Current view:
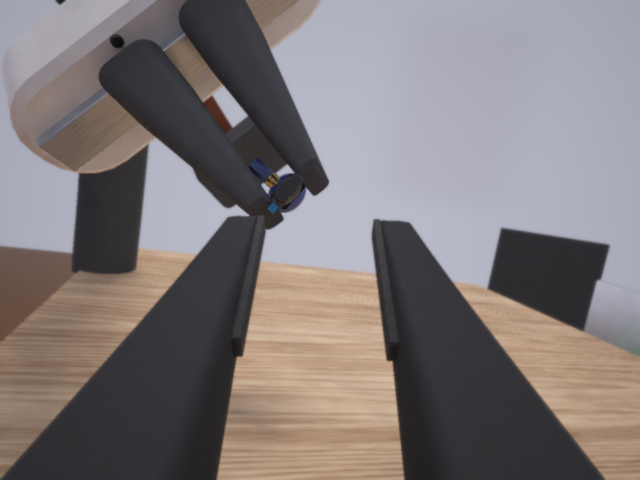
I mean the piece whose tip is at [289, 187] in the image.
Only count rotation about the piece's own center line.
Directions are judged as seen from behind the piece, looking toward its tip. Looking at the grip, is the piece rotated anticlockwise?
No

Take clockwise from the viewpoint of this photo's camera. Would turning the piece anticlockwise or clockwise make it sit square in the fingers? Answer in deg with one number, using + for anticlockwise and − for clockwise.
-11.9

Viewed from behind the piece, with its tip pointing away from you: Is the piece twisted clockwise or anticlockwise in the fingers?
Clockwise

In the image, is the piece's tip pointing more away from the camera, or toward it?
Toward
